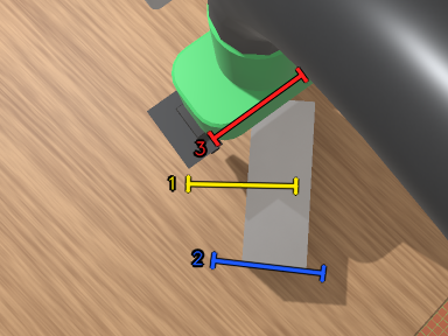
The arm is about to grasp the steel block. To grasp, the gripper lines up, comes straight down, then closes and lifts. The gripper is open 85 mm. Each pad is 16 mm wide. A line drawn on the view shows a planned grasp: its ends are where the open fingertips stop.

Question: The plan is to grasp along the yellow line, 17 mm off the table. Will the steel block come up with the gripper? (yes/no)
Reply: no
